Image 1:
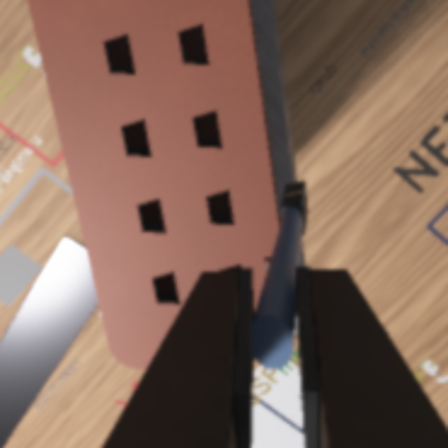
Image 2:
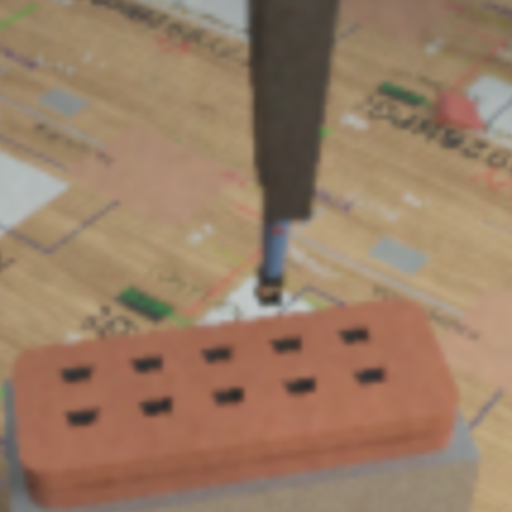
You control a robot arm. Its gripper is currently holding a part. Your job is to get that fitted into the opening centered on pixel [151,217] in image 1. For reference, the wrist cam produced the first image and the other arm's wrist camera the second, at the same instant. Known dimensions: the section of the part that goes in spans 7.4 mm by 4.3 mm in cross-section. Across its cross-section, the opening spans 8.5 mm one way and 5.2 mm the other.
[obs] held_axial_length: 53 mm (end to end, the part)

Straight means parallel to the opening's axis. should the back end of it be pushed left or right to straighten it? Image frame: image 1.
right

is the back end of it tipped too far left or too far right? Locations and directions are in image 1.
left

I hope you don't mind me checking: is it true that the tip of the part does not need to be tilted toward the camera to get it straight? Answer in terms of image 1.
Yes

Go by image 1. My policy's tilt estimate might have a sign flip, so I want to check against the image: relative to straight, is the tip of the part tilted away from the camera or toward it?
The tip is tilted toward the camera.

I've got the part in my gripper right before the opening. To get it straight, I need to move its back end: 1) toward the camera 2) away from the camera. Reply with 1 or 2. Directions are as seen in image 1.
1

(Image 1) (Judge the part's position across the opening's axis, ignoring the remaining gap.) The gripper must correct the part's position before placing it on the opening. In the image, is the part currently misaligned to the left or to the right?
To the right

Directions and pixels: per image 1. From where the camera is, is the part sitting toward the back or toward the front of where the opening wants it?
front
